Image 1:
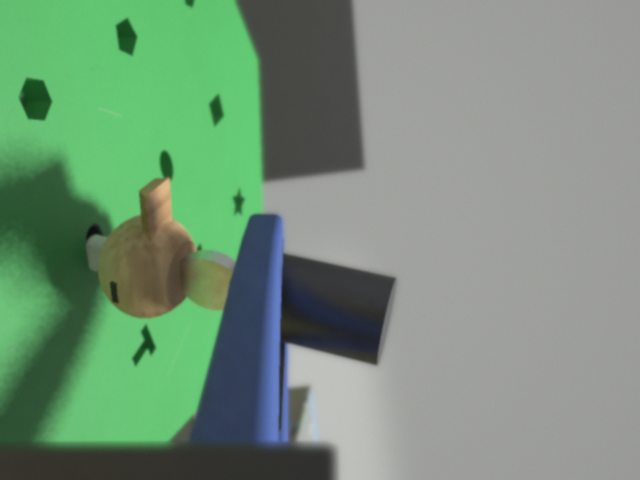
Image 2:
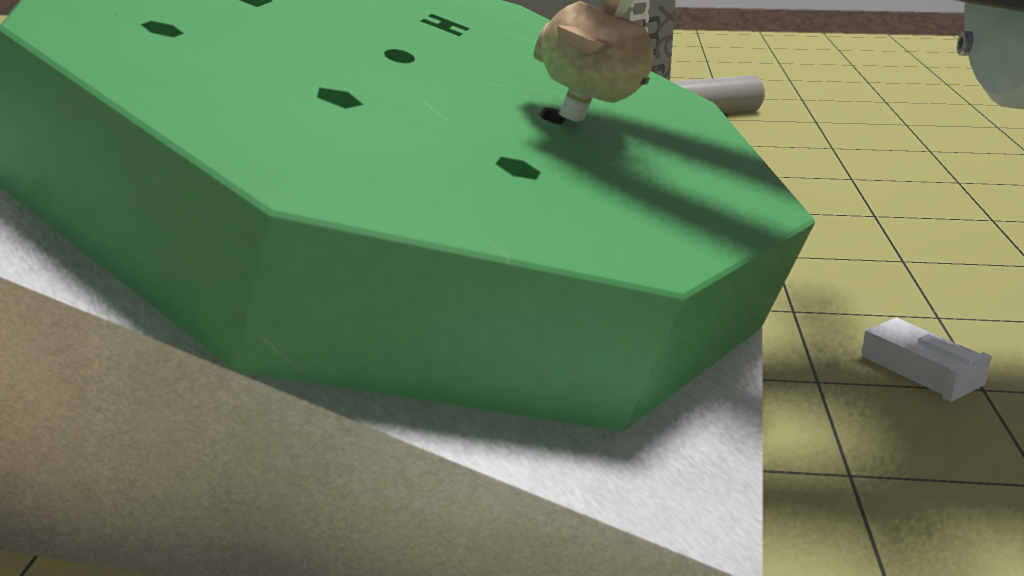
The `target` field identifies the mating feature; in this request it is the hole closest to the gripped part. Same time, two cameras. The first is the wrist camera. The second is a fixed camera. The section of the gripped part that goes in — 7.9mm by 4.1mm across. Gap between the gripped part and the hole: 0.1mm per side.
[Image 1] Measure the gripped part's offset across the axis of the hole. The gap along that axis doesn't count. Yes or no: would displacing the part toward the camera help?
No
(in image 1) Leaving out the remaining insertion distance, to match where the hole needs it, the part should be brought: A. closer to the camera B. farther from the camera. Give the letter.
B
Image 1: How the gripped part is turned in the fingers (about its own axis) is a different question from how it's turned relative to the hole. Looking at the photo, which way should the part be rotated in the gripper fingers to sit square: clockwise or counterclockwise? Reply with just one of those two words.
counterclockwise
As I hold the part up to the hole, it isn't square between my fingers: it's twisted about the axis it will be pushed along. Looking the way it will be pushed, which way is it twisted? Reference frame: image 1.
Clockwise
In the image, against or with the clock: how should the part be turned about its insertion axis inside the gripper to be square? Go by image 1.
against the clock
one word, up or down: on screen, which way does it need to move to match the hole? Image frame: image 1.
up
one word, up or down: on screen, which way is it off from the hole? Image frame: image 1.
down
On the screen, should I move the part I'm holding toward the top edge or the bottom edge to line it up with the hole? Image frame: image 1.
top
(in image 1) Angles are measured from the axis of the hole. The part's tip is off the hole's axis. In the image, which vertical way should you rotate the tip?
Down
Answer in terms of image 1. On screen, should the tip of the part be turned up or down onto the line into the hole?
down
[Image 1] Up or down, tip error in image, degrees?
Up 7°
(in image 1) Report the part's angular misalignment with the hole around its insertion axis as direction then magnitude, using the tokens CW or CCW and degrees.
CW 9
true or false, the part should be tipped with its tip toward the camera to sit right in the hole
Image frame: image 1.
false
